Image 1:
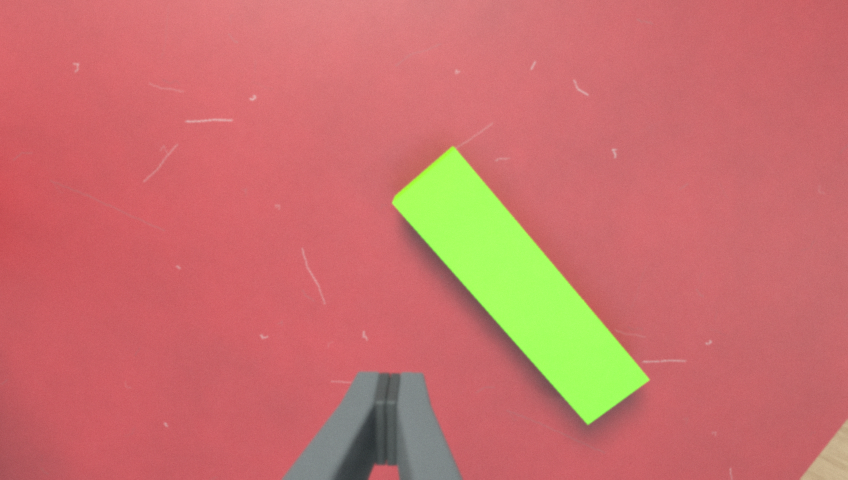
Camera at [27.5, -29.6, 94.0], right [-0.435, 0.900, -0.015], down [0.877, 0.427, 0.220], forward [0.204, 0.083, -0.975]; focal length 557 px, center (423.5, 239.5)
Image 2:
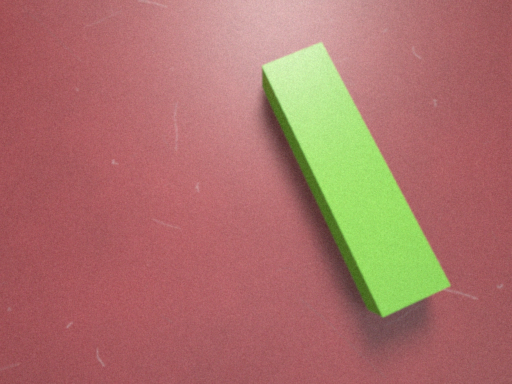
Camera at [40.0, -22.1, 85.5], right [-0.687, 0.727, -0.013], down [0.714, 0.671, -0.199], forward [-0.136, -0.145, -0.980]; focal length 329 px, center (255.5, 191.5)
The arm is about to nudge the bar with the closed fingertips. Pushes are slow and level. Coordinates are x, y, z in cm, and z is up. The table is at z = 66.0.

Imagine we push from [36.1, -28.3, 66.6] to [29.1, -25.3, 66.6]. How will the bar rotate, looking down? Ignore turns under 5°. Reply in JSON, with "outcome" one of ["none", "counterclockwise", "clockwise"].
{"outcome": "clockwise"}

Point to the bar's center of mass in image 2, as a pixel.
[344, 173]
